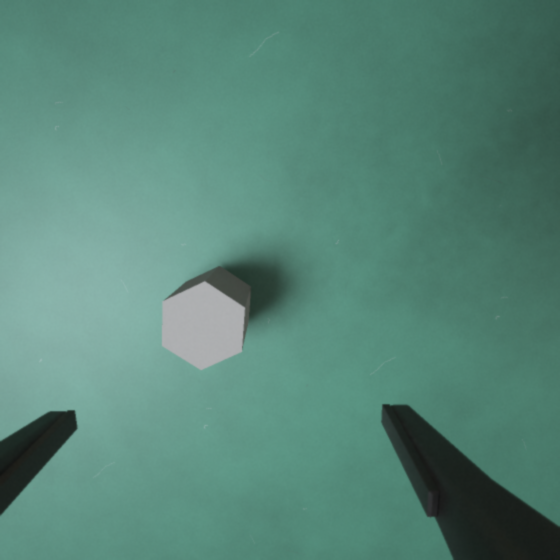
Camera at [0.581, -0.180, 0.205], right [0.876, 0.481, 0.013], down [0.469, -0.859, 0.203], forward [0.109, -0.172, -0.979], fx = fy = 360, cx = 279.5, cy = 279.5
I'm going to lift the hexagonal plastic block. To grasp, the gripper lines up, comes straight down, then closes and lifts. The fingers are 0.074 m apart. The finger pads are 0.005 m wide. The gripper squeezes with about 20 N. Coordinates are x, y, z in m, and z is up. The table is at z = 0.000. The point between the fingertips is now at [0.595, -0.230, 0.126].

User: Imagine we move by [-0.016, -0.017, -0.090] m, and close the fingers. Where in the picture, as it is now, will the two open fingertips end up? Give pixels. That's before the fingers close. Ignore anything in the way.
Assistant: [132, 324] and [282, 322]

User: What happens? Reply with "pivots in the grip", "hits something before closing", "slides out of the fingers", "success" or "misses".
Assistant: success
